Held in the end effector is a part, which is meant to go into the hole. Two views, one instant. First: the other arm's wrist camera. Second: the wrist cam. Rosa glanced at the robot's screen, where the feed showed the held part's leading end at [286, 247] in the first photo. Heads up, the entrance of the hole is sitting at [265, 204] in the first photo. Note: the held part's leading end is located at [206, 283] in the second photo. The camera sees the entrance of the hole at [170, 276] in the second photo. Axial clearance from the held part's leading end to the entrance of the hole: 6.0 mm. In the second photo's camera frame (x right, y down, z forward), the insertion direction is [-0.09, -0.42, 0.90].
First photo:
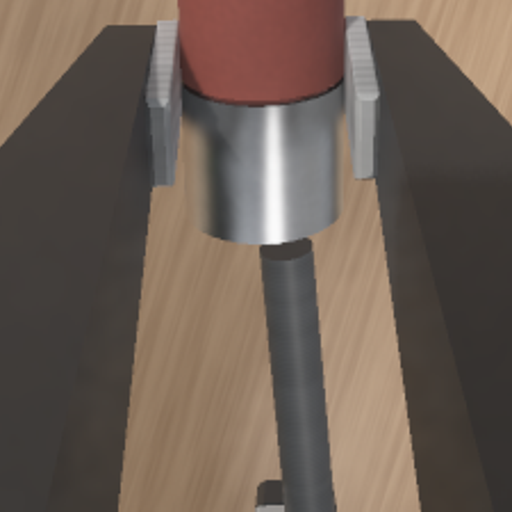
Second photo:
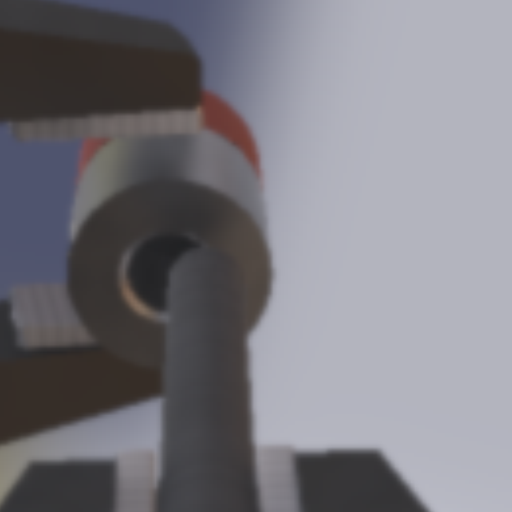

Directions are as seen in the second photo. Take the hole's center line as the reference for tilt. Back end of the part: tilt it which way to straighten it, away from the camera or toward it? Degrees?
Away from the camera, 4.1°
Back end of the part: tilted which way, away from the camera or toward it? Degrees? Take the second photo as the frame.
Toward the camera, 4.1°
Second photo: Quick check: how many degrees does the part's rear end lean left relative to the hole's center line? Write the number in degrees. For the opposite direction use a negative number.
+0.8
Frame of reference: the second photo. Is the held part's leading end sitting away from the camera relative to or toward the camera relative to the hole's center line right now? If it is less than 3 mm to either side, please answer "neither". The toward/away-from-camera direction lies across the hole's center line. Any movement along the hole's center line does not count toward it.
neither
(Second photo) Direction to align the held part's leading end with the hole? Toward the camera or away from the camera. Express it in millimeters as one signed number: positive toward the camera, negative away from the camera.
-2
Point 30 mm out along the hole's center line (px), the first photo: [269, 472]
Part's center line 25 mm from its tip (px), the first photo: [305, 463]
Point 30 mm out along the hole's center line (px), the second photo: [169, 471]
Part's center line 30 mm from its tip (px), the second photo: [207, 456]
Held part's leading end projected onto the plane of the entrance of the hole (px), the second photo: [205, 251]
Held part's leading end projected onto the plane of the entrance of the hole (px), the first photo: [285, 191]
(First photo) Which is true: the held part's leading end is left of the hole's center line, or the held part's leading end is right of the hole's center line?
Right
